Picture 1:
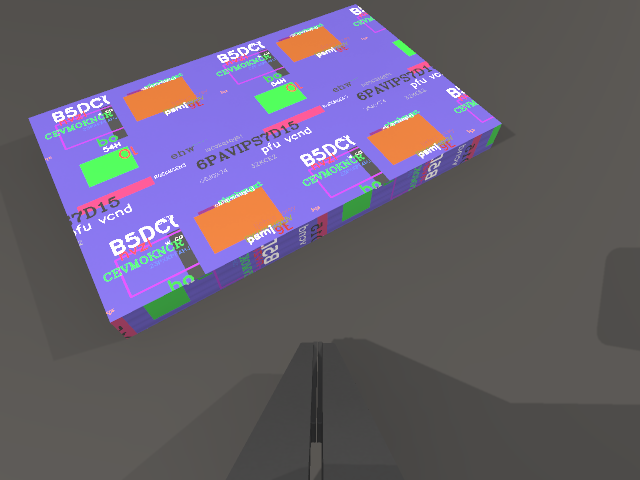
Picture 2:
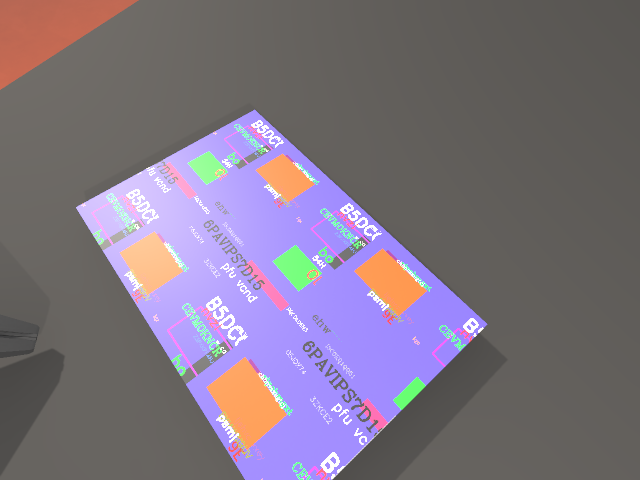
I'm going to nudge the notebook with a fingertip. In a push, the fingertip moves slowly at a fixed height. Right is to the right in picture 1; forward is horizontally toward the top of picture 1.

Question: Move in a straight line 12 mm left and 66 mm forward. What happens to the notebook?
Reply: It slides along with almost no turn.

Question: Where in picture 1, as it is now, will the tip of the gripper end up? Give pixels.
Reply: [284, 171]
